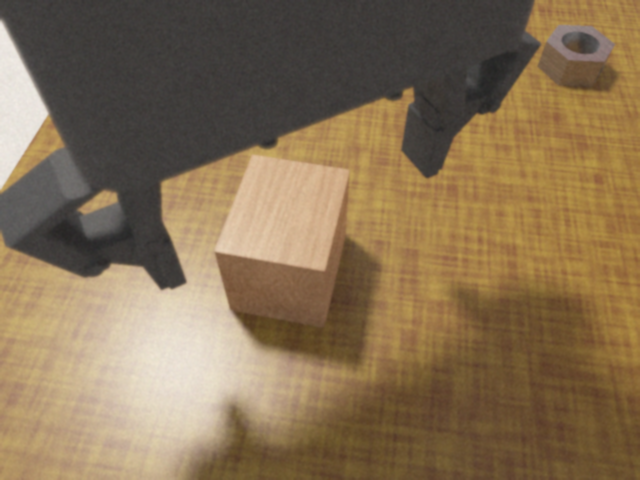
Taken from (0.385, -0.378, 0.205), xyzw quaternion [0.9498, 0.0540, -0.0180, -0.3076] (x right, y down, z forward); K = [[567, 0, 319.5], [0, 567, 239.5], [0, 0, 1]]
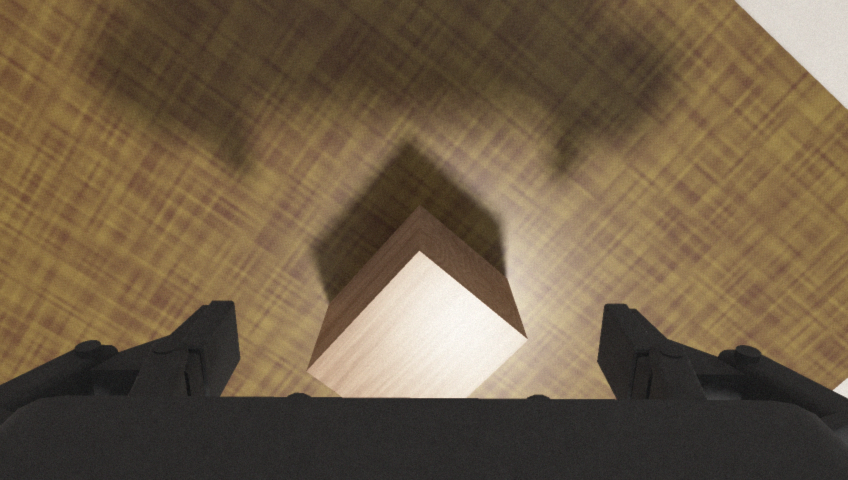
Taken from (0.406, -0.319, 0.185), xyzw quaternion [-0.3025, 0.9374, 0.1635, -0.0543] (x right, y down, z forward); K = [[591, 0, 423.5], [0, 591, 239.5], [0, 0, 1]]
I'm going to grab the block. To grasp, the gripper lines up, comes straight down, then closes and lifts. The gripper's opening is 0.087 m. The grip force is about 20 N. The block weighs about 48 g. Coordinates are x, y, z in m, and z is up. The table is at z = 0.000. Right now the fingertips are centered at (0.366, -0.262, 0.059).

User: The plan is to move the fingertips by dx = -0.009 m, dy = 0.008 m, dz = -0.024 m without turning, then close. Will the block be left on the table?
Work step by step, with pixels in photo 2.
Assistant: Open fingertips: (276, 323) and (581, 326)
Their height above the table: 0.035 m
Way in: clear.
The fingers overlap it by 0.008 m from their tips.
Width at the pads: 0.056 m
Once gripped, the pads press on it about 10° from head-on.
Weight: about 48 g
Center of mass: (416, 320), 0.007 m horizontally from the middle of where it's gripped
The pads can hold that.
Answer: No
